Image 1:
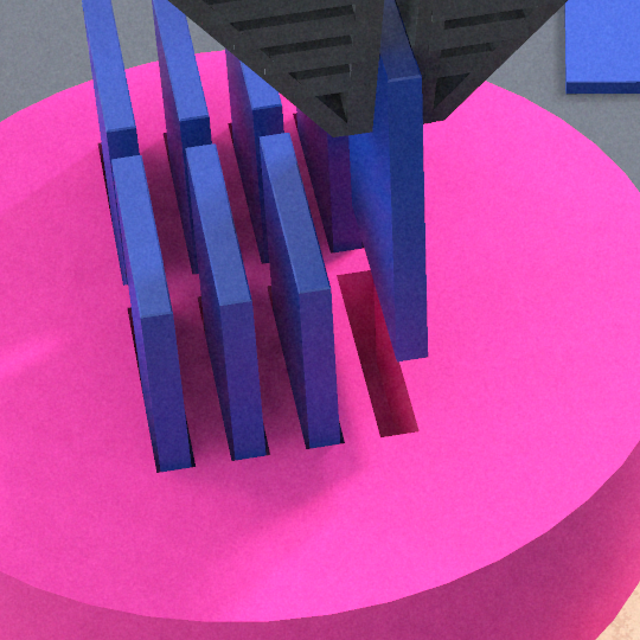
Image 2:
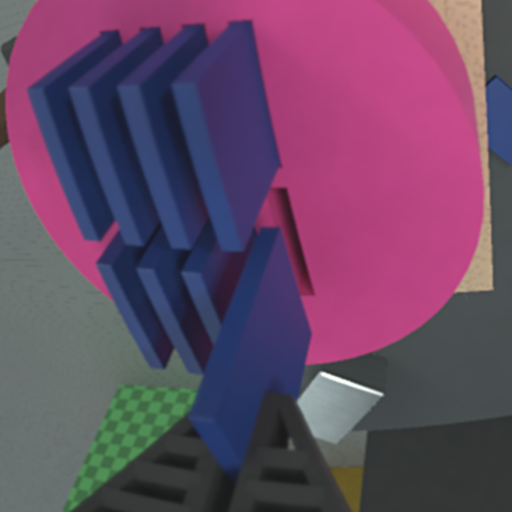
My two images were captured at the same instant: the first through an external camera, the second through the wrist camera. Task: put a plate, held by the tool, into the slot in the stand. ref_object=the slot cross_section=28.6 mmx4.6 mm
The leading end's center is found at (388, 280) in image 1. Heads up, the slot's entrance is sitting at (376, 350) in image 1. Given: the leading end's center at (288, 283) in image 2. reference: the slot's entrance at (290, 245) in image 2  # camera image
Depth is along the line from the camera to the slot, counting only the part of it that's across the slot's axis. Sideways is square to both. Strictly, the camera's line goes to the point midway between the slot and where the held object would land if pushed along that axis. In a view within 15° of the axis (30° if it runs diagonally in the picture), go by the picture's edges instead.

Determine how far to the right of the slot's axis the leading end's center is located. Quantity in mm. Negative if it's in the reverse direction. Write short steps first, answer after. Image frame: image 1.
Leading end at (388, 280), slot at (376, 350)
Gap along the axis ≈ 11.0 mm
Pushed straight in, it lands at (391, 348)
Its miss has a component of 15.0 px to the right
Scale that way ≈ 8.41 px/mm
Offset = 15.0 / 8.41 = 1.8 mm
So: +1.8
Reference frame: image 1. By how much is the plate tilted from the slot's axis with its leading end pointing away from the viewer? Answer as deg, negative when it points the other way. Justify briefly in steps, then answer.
If it were straight, the plate would be seen about 48° from end-on
It's seen about 48° from end-on
Its rear end leans 48 - 48 = 0°
So: 0
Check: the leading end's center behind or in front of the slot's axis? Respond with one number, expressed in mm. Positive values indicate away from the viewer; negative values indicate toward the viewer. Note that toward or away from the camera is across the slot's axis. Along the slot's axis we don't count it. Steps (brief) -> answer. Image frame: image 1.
Image 1: leading end at (388, 280), slot at (376, 350)
Image 2: leading end at (288, 283), slot at (290, 245)
Let g be the gap along the axis, d the offset away from image 1's camera, and s the offset to the right in image 1
s ≈ 1.8 mm
In image 1 it looks 8.1 mm out along the axis: 0.72 g + 0.69 d = 8.1
In image 2 it looks 7.0 mm out along the axis: 0.69 g - 0.7 d - 0.2 s = 7.0
Solving: g = 11.0 mm, d = 0.3 mm
So: +0.3
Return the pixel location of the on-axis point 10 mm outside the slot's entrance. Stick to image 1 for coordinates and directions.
(373, 288)
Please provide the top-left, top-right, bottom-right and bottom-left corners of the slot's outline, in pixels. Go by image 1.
(336, 275), (372, 269), (419, 431), (380, 437)
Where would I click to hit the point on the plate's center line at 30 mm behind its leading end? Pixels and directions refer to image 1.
(381, 74)
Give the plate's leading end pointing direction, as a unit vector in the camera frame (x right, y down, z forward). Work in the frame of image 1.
[0.08, 0.71, 0.70]
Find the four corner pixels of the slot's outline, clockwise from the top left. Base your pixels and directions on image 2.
(264, 187), (287, 187), (315, 296), (295, 295)
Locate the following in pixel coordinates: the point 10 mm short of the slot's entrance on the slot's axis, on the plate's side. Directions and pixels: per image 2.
(279, 279)
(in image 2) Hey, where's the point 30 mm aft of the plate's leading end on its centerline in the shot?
(249, 417)
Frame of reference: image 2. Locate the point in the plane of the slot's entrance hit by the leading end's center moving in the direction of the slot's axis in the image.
(299, 245)
